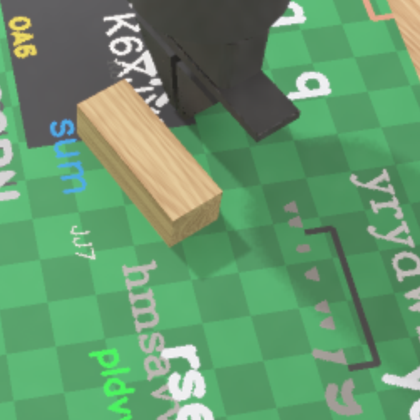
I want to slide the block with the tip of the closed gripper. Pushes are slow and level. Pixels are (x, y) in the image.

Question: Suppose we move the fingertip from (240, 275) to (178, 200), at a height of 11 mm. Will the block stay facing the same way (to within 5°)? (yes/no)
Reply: yes
